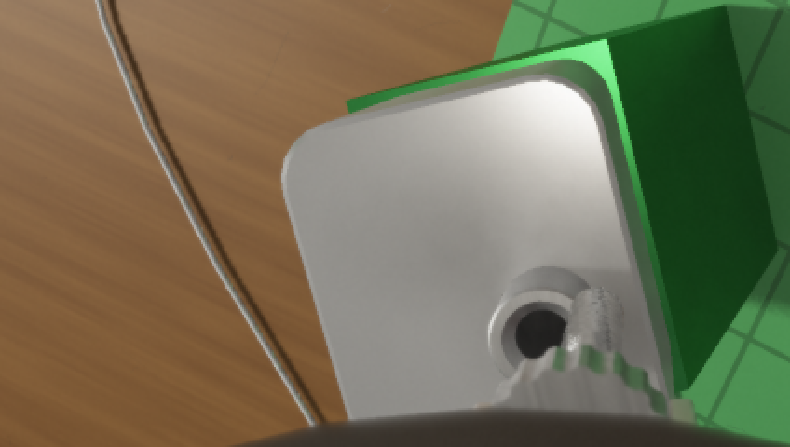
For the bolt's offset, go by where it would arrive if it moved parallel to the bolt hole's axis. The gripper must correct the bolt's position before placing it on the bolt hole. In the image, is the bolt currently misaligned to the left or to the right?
To the right

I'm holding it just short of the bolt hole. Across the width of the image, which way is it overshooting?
To the right.

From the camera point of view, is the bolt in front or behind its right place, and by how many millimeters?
In front, 7.1 mm
